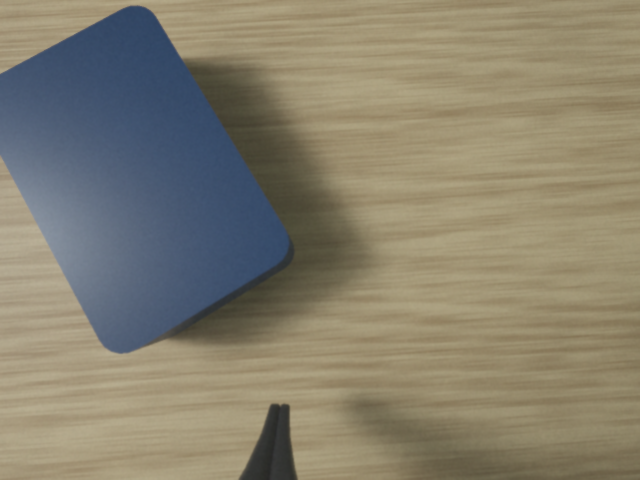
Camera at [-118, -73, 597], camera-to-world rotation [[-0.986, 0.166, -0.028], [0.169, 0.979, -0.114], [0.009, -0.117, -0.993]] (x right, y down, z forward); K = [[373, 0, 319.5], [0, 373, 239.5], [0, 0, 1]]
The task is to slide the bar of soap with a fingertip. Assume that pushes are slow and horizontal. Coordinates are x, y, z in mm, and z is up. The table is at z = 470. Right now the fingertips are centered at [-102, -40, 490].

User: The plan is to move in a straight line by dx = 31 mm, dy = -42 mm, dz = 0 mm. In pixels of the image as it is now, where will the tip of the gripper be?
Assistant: [148, 282]

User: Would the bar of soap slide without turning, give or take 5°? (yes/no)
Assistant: no

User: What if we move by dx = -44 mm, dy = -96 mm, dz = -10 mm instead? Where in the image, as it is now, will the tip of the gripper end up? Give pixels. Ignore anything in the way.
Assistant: [368, 80]

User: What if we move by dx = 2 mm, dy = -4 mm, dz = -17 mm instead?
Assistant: [276, 385]

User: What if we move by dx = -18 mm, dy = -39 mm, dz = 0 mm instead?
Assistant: [320, 262]

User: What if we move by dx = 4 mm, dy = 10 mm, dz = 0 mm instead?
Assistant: [269, 457]

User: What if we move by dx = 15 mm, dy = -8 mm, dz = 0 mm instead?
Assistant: [222, 395]
